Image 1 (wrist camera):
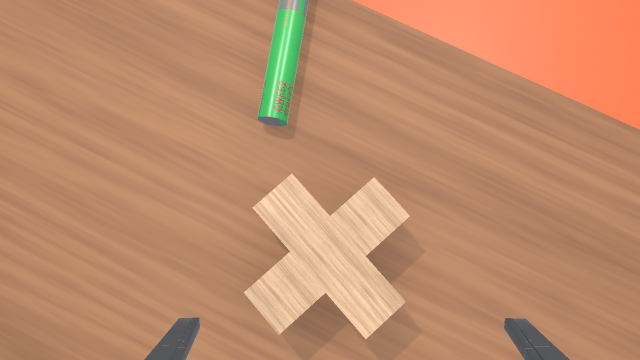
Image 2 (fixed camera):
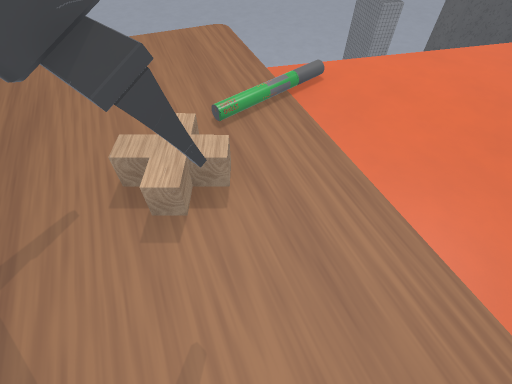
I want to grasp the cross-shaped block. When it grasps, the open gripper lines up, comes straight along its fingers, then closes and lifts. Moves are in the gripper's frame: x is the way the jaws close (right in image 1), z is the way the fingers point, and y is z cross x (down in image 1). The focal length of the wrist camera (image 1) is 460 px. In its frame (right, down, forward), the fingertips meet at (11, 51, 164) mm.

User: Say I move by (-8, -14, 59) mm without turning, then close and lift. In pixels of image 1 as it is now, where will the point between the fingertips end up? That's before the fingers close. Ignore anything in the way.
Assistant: (326, 225)

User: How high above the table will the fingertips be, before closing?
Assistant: 25 mm

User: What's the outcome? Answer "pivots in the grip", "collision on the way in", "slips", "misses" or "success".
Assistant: success

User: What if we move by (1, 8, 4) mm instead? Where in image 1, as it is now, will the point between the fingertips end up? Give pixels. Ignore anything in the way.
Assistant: (354, 335)

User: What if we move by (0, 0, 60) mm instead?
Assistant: (344, 251)
